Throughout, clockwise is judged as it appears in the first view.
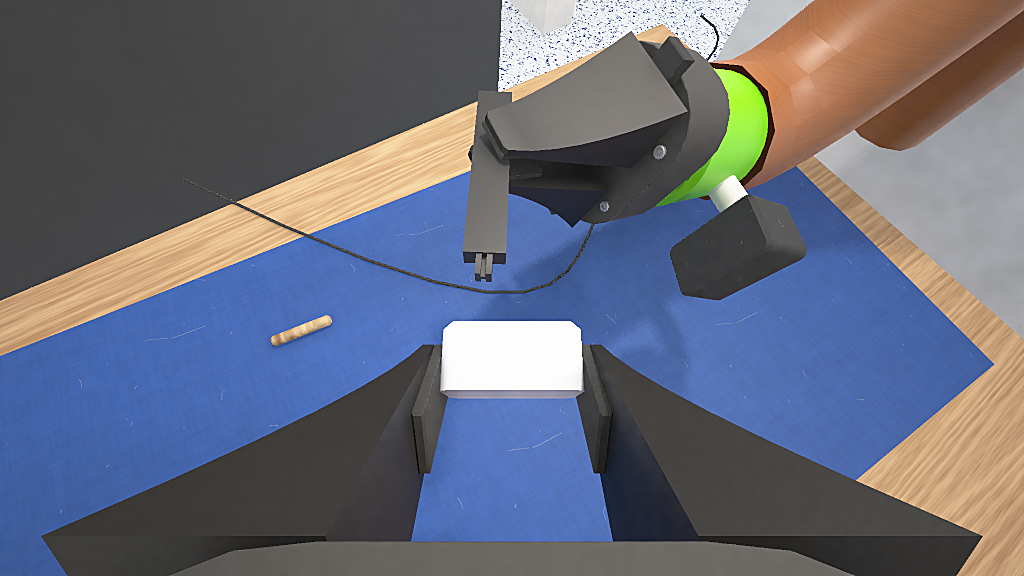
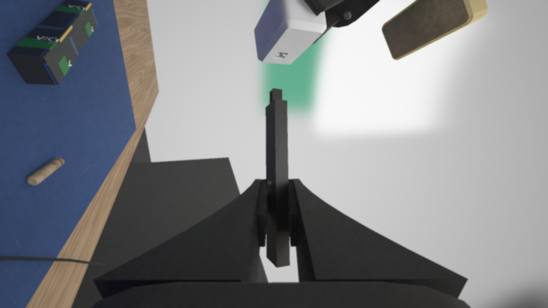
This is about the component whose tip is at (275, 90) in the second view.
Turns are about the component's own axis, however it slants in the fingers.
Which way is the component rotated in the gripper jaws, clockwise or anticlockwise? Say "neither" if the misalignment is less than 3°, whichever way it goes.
Anticlockwise
